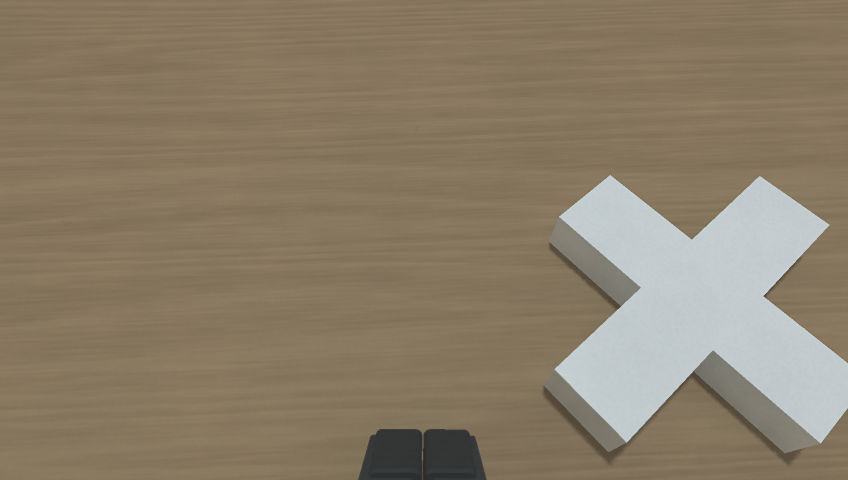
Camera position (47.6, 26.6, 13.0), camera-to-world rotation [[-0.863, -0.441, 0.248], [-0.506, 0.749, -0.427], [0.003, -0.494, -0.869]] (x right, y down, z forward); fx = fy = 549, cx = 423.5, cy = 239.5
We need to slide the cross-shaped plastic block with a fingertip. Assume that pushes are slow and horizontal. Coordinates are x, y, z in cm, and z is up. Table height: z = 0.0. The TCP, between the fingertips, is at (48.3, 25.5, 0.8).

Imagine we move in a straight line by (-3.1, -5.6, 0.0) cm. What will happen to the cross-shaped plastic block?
It slides along with almost no turn.
